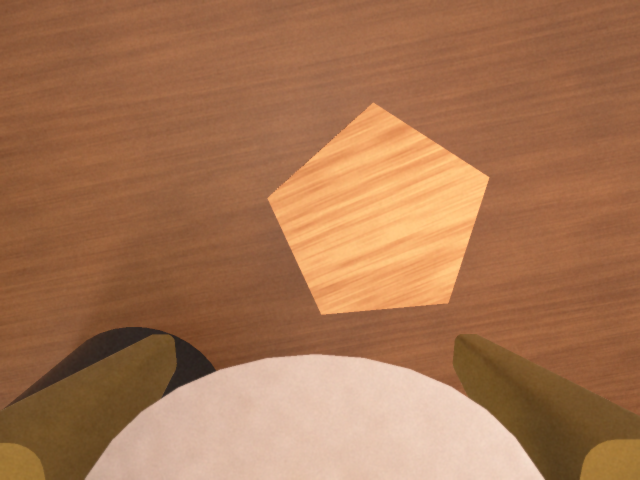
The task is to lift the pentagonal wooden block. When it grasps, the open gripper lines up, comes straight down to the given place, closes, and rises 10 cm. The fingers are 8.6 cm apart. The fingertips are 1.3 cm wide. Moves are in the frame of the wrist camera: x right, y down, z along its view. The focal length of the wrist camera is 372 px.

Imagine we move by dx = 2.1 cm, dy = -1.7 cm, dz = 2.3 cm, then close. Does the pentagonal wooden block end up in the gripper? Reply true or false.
true
